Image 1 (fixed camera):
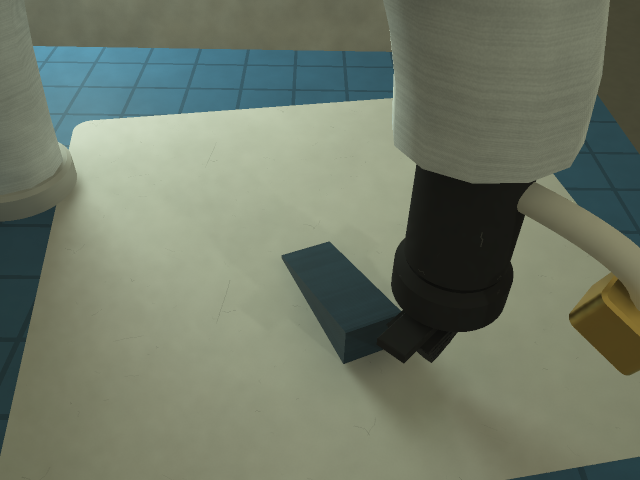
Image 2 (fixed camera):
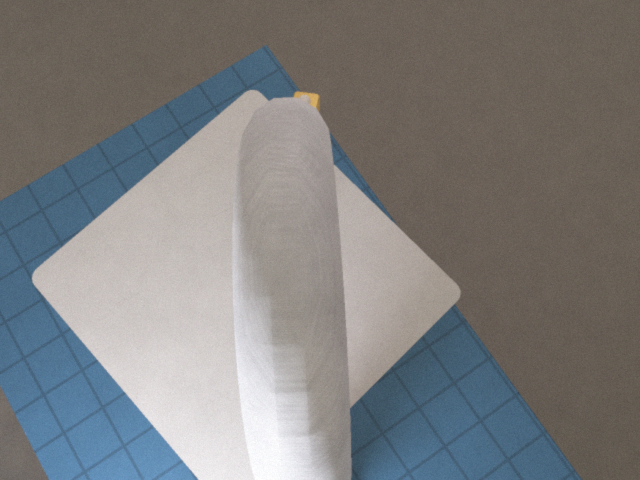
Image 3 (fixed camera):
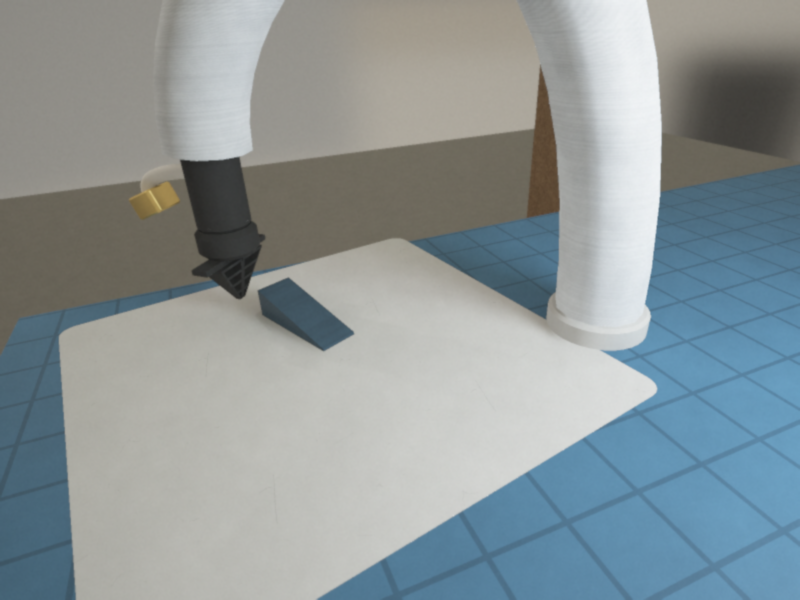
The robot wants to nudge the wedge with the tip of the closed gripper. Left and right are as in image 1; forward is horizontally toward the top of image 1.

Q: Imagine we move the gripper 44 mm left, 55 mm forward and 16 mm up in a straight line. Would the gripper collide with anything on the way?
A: Yes
